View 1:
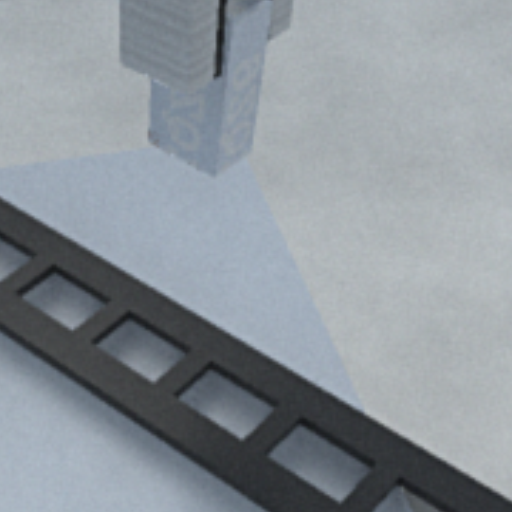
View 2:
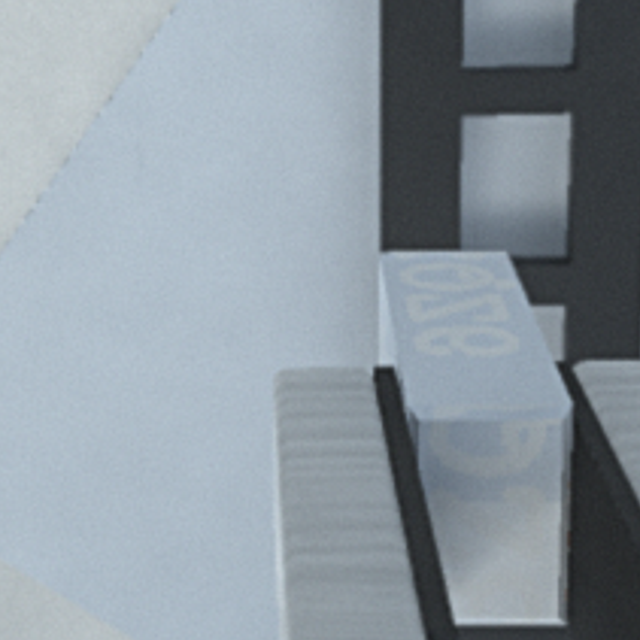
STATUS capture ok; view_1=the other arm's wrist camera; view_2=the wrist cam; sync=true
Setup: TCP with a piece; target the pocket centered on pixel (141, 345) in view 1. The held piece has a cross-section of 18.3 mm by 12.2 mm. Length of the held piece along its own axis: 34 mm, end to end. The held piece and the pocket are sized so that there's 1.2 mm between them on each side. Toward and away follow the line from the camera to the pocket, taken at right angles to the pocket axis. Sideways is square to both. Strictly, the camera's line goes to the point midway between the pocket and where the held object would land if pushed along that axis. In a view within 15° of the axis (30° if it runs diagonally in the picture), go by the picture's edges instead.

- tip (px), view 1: (199, 150)
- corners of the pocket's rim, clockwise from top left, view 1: (89, 341), (129, 310), (192, 348), (153, 382)
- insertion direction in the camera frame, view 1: [0.01, 0.60, 0.80]
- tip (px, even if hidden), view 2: (440, 337)
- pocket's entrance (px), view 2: (517, 191)
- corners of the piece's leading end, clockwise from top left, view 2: (386, 257), (496, 256), (493, 414), (386, 415)
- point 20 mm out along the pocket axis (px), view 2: (549, 248)
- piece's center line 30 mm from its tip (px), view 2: (482, 494)
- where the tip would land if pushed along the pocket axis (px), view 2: (390, 180)
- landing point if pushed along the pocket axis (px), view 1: (190, 313)
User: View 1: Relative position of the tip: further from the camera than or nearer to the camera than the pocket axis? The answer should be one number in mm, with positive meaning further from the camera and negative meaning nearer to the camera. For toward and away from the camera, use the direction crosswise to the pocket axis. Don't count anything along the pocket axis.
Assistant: 11.6
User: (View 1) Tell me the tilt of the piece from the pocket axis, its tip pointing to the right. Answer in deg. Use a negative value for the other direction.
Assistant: -2.0
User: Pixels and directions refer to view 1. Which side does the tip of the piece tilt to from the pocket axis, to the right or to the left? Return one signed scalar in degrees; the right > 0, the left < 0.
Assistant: -2.0
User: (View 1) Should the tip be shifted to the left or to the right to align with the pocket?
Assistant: left
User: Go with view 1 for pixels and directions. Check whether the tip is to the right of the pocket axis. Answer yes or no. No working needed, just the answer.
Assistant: yes
